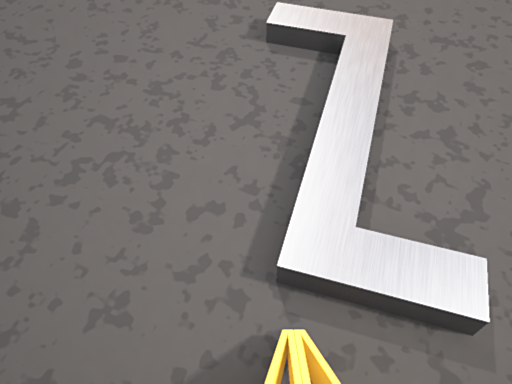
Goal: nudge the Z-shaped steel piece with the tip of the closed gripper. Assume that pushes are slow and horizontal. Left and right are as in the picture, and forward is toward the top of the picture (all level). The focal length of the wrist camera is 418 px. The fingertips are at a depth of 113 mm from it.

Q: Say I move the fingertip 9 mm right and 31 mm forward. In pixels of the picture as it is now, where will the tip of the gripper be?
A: [316, 240]

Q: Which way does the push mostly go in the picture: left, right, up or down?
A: up

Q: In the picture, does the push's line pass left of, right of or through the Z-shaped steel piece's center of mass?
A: Through it

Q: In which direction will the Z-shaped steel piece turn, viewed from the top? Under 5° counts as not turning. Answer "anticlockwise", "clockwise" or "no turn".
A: no turn

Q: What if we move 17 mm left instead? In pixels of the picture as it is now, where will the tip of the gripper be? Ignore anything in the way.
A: [230, 340]
